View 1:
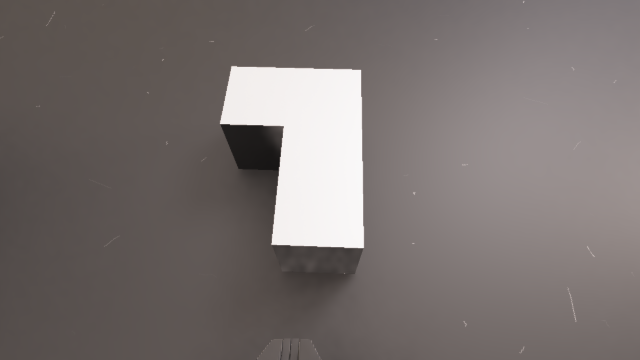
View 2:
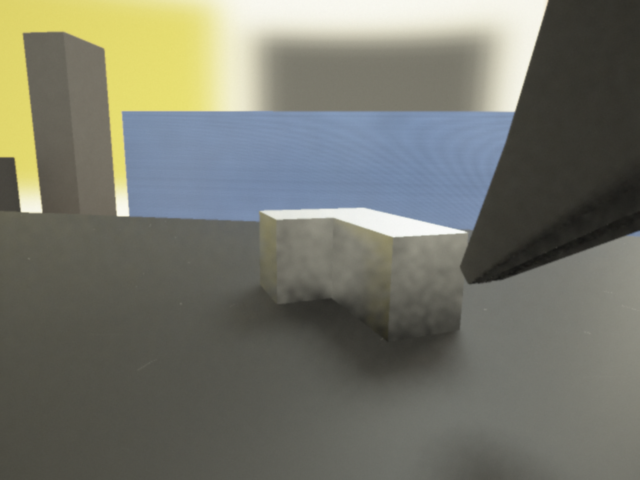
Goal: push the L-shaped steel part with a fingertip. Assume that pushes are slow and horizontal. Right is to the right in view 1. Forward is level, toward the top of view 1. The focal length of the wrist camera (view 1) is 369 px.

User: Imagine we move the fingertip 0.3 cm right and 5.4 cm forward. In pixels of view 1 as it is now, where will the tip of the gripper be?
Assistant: (304, 181)

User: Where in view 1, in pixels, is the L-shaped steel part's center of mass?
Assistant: (306, 157)

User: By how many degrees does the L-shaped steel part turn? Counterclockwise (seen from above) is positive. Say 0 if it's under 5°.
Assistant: 0

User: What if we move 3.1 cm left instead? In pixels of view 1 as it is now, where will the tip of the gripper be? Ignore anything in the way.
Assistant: (185, 344)

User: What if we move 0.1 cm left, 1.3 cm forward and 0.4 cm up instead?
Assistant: (288, 296)
